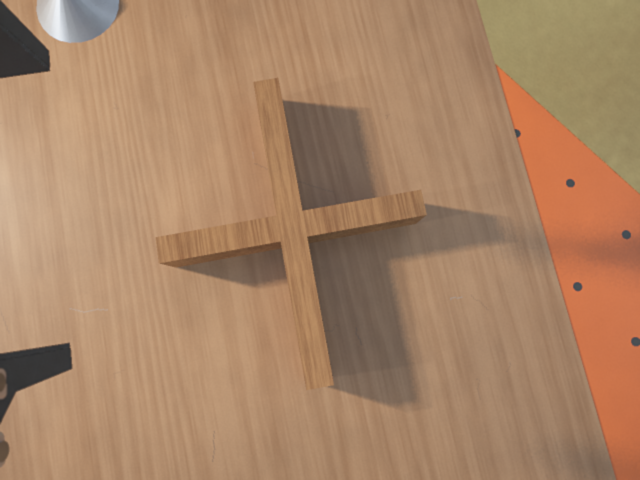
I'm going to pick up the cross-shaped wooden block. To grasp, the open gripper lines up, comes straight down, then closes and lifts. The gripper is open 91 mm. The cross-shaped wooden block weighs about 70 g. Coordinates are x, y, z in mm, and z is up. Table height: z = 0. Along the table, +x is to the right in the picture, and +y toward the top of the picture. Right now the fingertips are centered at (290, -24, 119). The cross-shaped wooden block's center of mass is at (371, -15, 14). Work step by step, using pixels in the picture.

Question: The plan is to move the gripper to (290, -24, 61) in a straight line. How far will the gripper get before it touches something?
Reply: Path of the gripper's tip: (25, 206) to (110, 234)
Height above the table: 119 mm to 61 mm
Nothing is in the way.
Answer: All the way
